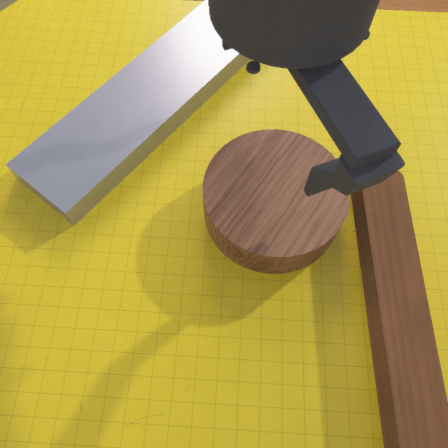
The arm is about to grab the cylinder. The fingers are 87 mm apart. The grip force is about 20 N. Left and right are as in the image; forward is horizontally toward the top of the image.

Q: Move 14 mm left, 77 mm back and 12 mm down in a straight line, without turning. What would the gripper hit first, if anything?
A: Nothing
